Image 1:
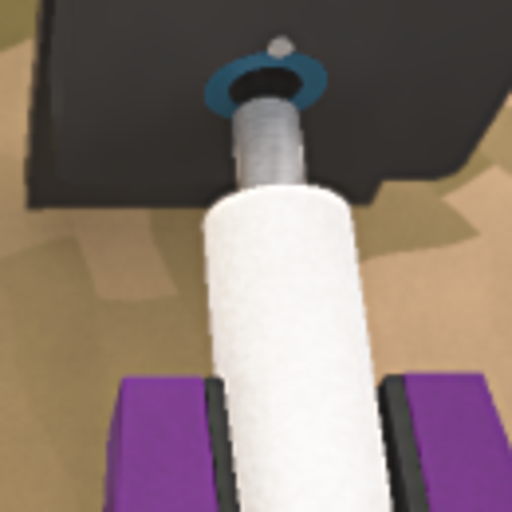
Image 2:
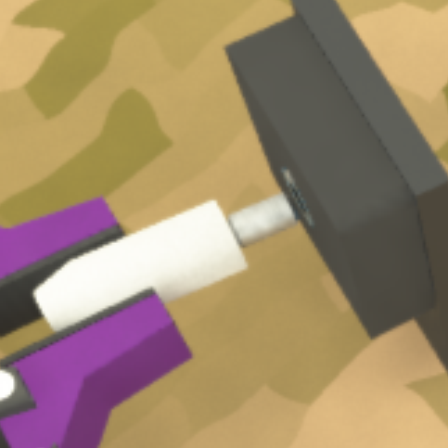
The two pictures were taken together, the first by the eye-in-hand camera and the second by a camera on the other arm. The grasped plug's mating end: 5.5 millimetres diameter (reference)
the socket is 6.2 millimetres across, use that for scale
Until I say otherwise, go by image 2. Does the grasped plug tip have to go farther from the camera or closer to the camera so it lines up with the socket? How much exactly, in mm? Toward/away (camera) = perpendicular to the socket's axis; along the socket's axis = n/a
closer, 1.3 mm
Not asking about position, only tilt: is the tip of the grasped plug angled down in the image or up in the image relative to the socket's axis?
down
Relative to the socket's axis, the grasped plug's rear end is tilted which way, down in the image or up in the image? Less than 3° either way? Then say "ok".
ok
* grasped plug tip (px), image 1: [264, 109]
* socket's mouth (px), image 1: [265, 87]
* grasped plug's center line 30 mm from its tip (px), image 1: [300, 446]
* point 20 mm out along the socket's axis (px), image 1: [300, 300]
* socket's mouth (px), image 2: [298, 197]
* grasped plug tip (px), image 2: [294, 206]
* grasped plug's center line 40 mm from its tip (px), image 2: [60, 307]
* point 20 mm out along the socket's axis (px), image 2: [184, 251]
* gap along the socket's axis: 1.1 mm
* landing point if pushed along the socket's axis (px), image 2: [300, 203]
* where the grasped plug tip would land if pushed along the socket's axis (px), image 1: [262, 98]
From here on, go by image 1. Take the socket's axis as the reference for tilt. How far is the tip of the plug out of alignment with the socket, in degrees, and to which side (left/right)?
2.5 degrees, right
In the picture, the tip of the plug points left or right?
right
